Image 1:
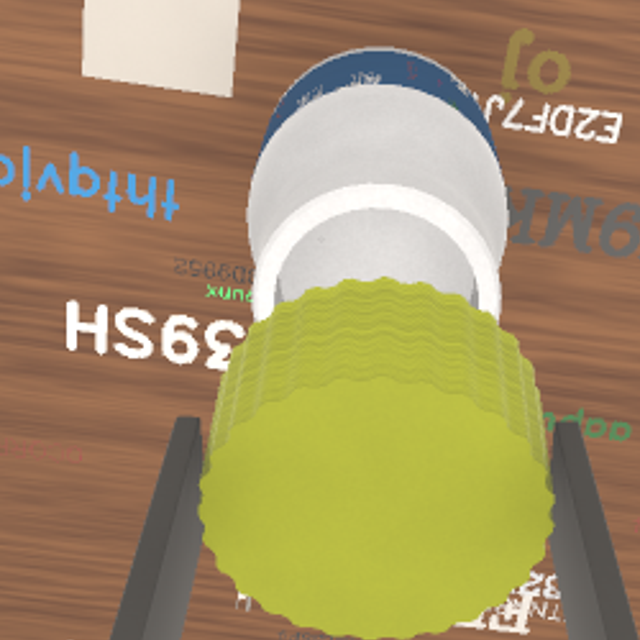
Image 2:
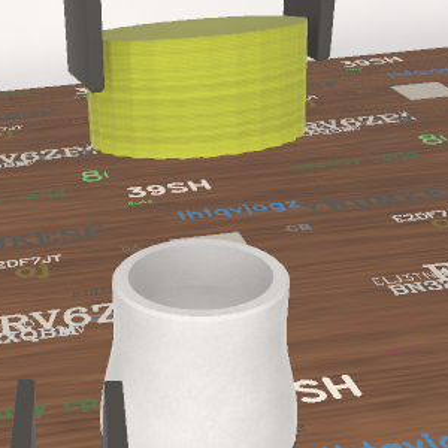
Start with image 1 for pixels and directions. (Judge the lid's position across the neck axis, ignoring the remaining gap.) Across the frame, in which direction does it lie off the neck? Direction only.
right

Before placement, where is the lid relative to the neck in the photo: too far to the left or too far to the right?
It's too far to the right.

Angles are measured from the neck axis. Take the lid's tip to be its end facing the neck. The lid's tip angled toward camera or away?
toward

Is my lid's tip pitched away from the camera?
No.

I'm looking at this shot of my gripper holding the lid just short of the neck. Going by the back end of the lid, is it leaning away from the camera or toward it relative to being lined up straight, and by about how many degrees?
Away from the camera, 8°

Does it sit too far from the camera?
Yes.
